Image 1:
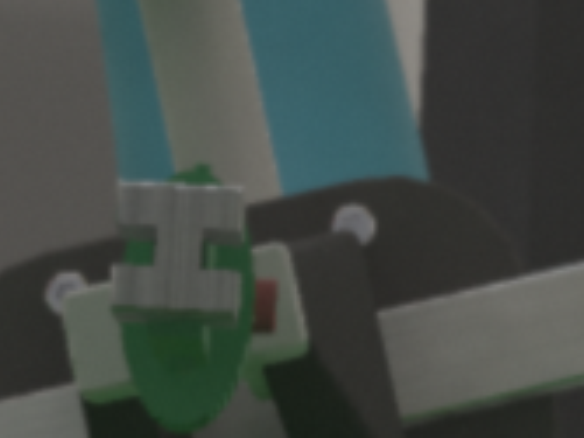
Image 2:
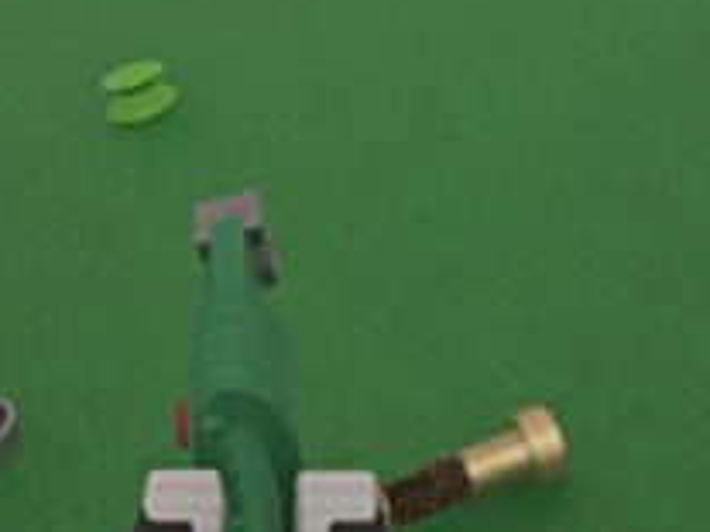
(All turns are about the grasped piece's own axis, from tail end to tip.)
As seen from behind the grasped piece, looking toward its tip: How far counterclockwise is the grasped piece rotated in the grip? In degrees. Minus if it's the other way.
16
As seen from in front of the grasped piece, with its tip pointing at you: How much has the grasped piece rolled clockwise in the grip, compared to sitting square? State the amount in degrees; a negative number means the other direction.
16
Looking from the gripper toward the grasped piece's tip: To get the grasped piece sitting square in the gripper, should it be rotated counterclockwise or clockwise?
clockwise
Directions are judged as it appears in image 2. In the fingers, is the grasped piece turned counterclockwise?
yes
